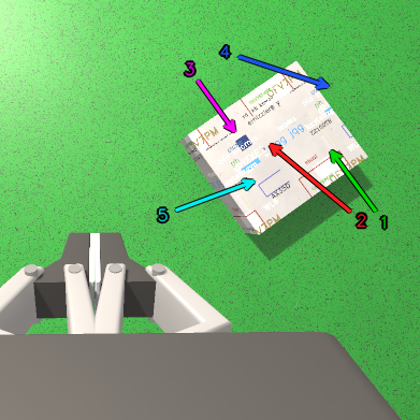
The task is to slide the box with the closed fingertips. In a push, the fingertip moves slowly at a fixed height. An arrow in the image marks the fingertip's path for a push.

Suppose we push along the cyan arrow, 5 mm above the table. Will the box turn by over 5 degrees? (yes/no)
yes
